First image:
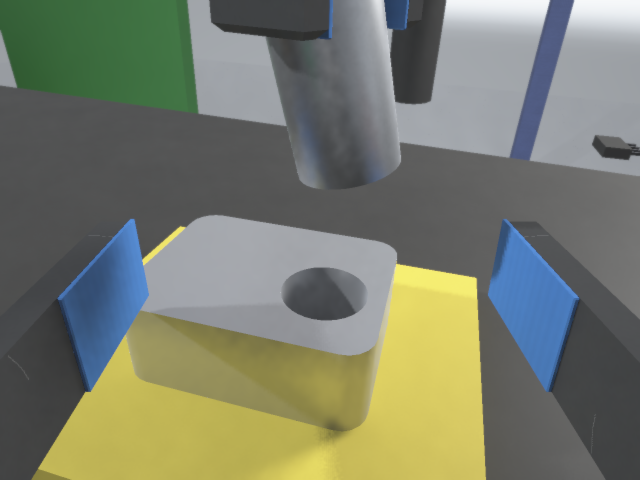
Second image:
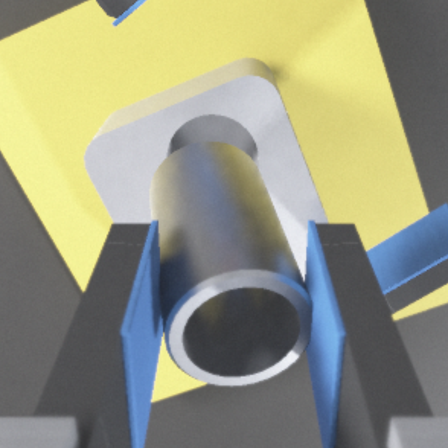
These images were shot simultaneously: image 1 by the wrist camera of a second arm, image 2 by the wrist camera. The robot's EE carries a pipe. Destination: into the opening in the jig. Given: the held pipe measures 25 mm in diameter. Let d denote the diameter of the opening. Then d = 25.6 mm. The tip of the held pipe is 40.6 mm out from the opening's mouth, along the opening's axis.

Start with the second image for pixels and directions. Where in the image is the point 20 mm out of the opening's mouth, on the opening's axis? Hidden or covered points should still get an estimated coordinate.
[210, 184]

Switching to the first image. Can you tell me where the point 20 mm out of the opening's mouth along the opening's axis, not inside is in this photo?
[327, 232]

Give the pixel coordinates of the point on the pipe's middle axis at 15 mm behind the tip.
[338, 104]

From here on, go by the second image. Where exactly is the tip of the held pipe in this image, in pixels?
[206, 193]

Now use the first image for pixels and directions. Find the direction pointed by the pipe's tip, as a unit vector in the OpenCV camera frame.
[0.19, 0.84, 0.51]

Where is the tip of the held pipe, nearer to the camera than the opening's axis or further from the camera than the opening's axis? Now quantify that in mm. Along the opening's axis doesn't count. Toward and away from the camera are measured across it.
3.0 mm nearer

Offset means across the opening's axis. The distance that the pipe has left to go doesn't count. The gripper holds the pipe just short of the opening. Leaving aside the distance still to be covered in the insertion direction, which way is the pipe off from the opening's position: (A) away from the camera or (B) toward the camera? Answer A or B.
B

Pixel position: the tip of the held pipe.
[348, 165]

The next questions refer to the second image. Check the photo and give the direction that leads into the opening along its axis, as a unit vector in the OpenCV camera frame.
[0.00, -0.43, 0.90]

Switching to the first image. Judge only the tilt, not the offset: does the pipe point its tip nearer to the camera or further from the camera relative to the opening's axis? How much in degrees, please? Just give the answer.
2° further

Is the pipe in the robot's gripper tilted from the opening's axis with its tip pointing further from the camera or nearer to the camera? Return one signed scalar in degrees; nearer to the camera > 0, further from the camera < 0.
-2

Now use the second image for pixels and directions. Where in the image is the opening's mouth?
[212, 159]

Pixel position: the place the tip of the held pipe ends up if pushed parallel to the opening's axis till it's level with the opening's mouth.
[212, 141]

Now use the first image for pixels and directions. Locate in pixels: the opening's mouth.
[324, 291]

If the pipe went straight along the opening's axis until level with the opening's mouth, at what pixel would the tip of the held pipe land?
[339, 298]

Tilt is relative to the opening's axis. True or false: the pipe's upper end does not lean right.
true

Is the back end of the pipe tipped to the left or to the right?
left

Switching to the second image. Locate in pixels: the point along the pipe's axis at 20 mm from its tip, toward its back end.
[219, 245]

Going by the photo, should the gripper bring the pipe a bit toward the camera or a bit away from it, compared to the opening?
A bit away from the camera, 5.3 mm.

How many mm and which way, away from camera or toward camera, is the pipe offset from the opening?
5.3 mm toward the camera.
